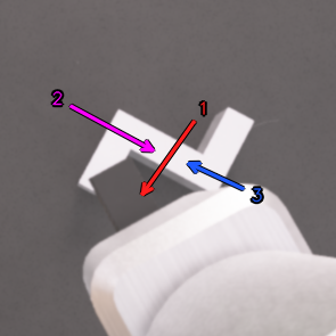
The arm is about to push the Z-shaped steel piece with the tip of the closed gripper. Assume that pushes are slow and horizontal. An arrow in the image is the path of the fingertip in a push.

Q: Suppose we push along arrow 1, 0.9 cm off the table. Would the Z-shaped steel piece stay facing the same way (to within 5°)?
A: No.
